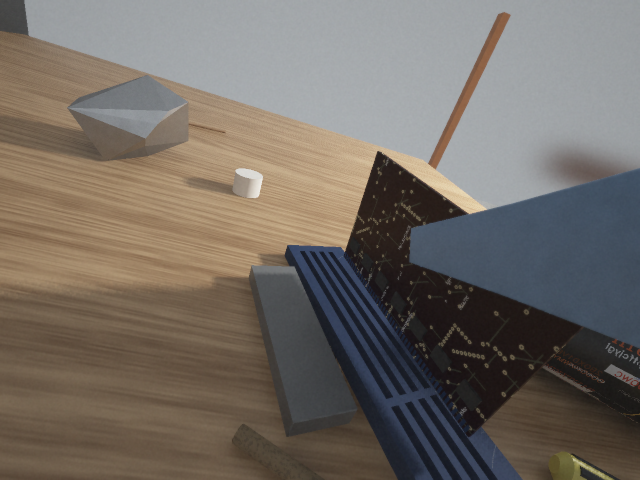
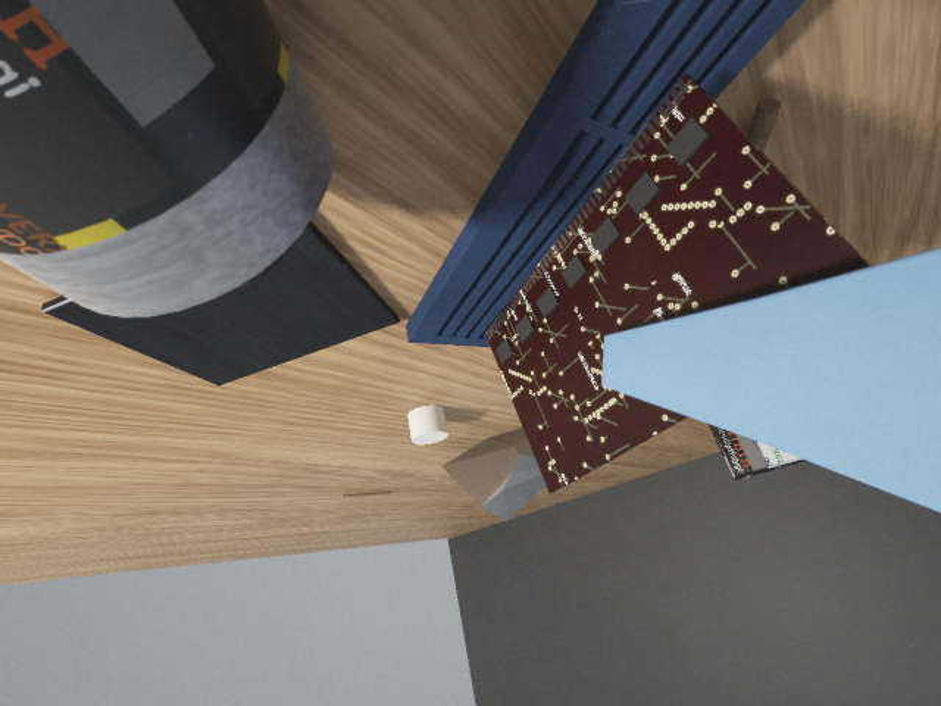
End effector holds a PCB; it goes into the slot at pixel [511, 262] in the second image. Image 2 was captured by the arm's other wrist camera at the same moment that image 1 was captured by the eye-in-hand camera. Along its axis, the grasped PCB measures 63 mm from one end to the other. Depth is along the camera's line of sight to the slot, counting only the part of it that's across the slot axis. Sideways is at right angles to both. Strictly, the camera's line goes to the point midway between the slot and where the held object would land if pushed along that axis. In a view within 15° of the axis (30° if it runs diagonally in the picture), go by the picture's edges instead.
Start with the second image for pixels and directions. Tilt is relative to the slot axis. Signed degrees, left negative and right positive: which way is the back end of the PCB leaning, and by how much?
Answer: +6°
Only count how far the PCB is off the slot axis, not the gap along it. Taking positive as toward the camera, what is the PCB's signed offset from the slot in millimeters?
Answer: +17.0 mm
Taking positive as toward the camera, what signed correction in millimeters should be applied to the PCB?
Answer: -17.0 mm
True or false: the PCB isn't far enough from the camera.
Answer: True
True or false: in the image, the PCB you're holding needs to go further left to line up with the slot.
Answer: True
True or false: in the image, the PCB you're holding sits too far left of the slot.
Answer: False
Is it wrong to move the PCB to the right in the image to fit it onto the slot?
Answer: Yes
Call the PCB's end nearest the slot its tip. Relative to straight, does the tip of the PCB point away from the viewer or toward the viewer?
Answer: toward
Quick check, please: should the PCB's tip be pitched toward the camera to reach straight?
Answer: No
